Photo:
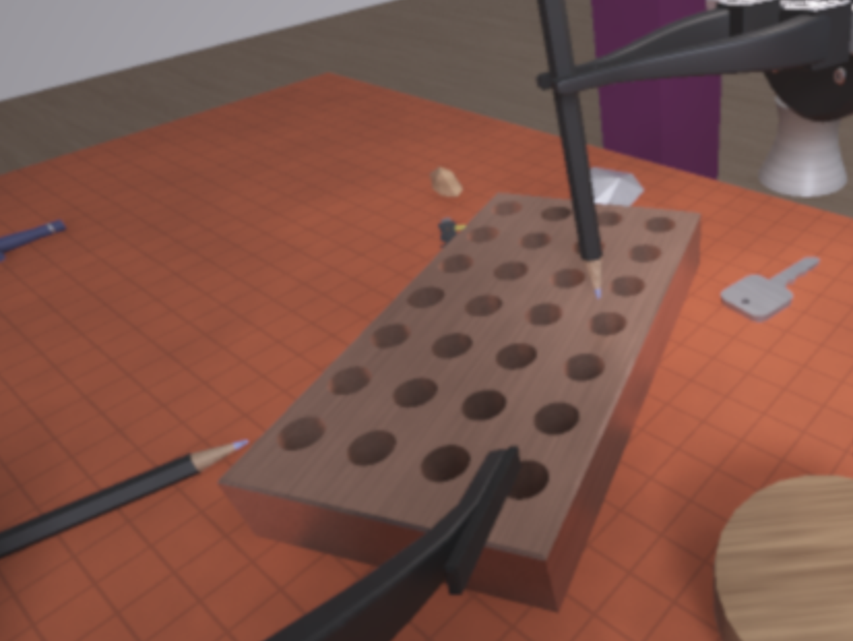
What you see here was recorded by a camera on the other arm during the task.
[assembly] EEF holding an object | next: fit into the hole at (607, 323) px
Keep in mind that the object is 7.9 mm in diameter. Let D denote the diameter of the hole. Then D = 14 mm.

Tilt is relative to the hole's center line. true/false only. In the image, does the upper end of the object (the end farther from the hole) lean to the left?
true
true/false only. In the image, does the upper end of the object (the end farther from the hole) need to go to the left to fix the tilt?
false
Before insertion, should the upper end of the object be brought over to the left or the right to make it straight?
right
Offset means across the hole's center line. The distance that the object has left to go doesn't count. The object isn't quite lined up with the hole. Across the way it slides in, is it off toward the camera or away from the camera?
away
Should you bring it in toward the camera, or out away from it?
In toward the camera
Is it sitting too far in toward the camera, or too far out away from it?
Too far out away from it
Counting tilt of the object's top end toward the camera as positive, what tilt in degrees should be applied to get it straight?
5.9°
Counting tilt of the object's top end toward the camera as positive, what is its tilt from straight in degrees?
-5.9°
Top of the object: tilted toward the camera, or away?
Away
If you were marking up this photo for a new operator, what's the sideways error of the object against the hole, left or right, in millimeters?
Left, 2.1 mm
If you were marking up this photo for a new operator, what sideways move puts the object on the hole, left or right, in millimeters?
Right, 2.1 mm
